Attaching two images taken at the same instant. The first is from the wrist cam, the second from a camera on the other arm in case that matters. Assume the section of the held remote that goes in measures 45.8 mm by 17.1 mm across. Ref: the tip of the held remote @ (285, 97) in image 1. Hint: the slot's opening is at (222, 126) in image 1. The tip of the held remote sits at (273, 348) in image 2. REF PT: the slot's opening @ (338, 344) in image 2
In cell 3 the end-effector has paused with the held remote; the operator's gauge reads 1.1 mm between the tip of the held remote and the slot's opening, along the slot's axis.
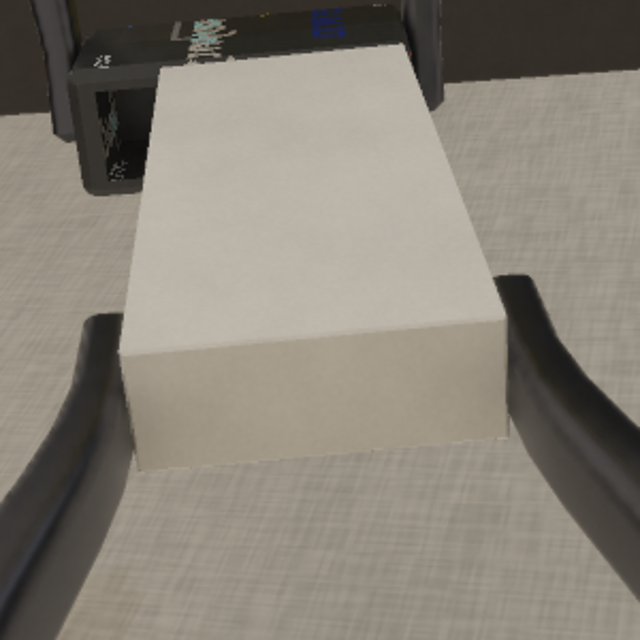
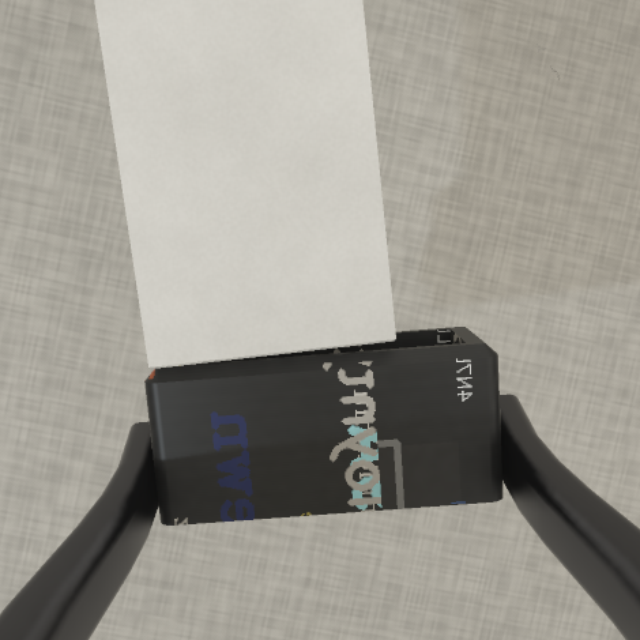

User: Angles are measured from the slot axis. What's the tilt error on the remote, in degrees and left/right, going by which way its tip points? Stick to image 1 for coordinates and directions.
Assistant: 2° left
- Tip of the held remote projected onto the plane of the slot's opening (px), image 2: (274, 354)
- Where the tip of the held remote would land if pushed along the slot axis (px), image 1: (285, 96)
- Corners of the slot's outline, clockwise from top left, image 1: (94, 92), (340, 70), (347, 160), (108, 181)
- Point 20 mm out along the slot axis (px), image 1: (217, 164)
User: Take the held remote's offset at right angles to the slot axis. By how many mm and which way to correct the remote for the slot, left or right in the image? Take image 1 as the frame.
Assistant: 12 mm left
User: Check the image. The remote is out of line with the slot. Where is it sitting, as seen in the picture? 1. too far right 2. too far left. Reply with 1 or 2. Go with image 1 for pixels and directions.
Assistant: 1
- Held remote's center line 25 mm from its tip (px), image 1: (290, 144)
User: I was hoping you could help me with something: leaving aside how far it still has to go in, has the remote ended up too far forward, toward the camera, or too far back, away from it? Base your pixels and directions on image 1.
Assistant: forward
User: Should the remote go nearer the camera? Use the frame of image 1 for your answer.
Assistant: No
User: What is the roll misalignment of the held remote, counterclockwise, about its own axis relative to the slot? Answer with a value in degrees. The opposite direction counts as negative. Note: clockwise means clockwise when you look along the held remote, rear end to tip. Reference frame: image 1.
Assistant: 0
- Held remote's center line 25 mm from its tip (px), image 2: (257, 217)
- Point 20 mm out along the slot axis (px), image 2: (331, 243)
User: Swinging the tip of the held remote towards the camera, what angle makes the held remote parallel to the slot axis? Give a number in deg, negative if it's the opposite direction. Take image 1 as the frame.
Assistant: -1
